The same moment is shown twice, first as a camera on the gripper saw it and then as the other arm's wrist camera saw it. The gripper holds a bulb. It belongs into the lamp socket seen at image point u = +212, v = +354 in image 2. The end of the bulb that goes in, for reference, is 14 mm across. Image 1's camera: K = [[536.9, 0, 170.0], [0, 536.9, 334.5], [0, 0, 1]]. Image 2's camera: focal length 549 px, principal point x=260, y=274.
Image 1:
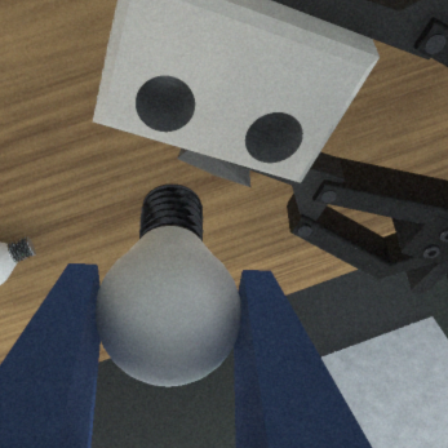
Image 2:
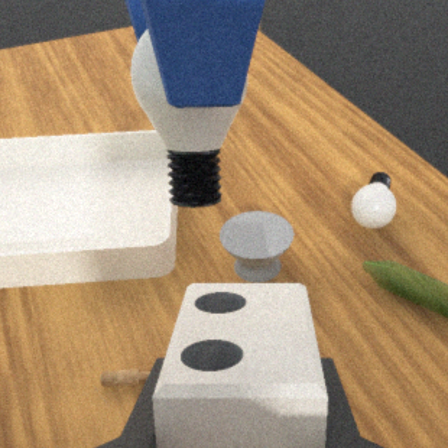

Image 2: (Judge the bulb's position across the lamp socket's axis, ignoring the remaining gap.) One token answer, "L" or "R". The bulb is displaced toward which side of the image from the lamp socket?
L
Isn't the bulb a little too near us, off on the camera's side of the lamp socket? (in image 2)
No
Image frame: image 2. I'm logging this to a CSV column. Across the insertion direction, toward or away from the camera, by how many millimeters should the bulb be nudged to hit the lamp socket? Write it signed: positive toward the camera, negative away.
26.0
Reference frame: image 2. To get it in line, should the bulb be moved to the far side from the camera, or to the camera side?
To the camera side, 26.0 mm.
